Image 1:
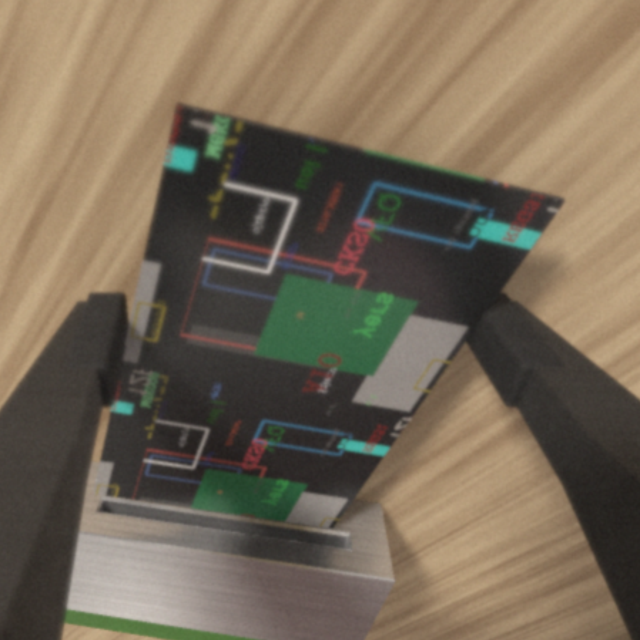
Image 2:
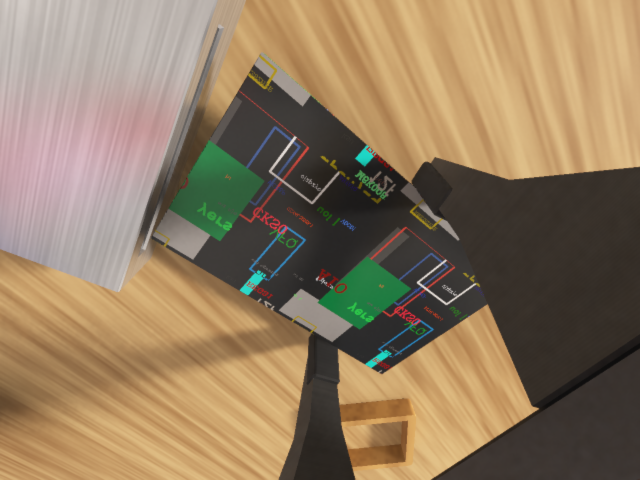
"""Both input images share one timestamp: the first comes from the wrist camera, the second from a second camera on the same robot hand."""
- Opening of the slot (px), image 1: (223, 522)
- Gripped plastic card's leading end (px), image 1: (216, 510)
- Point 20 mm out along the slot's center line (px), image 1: (232, 466)
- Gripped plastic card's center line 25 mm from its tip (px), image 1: (248, 440)
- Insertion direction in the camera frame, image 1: [-0.08, 0.84, 0.54]
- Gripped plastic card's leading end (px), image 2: (197, 159)
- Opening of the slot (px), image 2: (175, 157)
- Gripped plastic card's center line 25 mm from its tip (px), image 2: (285, 221)
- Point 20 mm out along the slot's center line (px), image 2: (256, 197)
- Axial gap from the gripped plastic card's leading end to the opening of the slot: 4.6 mm
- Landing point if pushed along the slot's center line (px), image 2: (177, 149)
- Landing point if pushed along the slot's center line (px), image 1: (214, 522)
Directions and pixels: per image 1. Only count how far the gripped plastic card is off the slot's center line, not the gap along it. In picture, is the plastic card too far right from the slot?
No
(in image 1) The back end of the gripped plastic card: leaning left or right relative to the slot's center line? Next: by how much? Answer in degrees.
Right, 10°
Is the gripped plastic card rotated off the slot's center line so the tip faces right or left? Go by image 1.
Left
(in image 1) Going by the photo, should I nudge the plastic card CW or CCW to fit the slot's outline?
Nudge it 6° CW.
